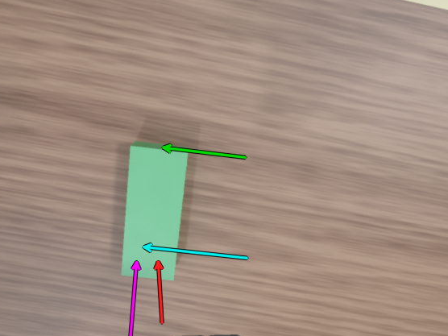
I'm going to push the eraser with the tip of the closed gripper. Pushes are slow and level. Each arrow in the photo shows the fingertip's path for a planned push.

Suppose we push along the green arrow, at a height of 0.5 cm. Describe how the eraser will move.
It slides, and turns counterclockwise by about 30° (seen from above).
